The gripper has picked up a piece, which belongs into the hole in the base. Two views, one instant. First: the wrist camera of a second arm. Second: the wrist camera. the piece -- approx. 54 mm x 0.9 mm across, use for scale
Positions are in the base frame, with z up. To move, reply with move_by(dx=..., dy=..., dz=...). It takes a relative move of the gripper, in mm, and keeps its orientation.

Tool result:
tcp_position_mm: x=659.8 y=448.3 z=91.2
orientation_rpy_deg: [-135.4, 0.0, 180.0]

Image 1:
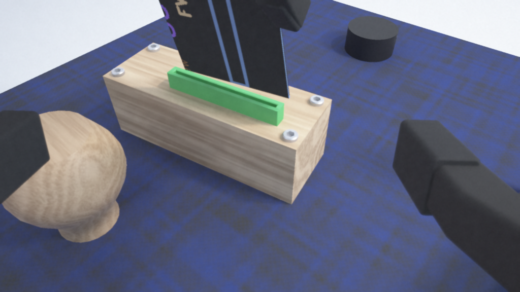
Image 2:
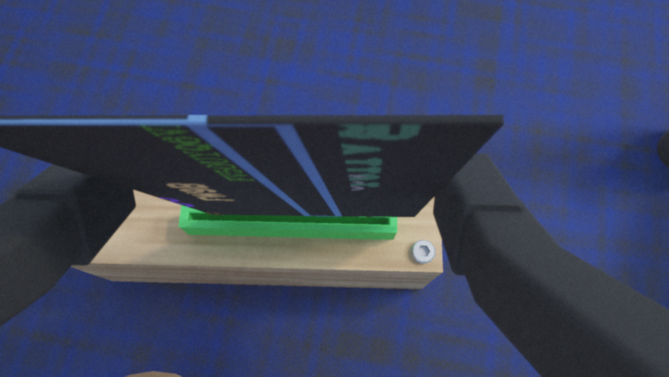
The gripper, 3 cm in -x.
move_by(dx=-30.0, dy=0.0, dz=0.0)
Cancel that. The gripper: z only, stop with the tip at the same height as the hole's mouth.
move_by(dx=0.0, dy=0.0, dz=-4.6)
